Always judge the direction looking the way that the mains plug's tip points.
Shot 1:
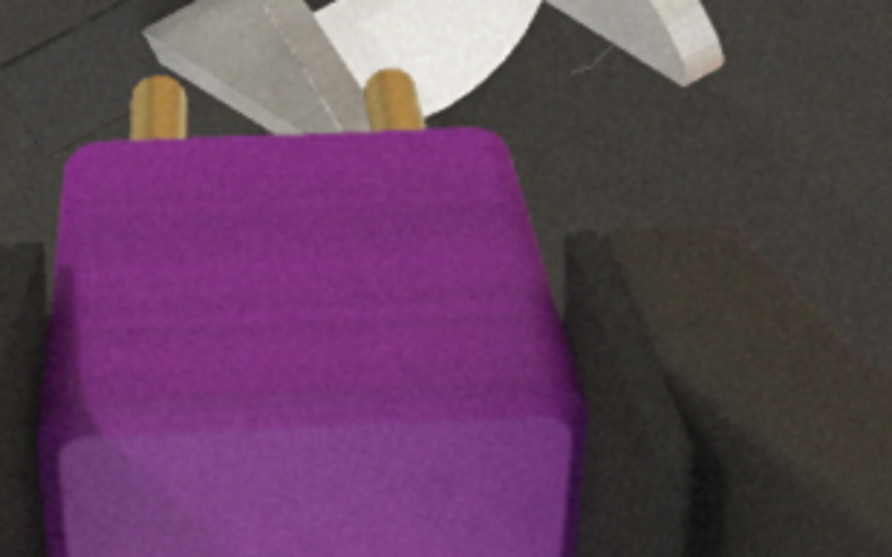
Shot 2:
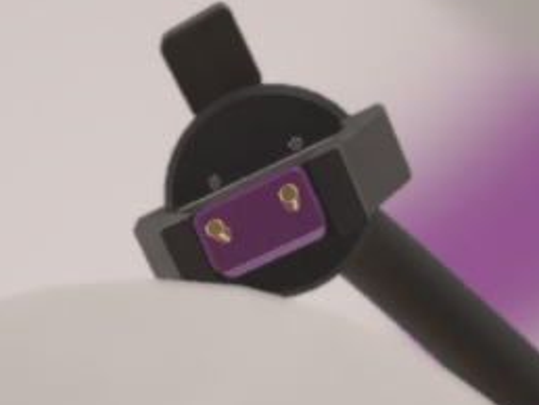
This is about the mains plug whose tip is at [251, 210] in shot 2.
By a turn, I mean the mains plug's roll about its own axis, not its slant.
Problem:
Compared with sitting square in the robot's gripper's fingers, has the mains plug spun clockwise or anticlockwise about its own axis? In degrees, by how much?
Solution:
clockwise, 1°

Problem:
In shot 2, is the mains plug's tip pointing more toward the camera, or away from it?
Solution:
toward
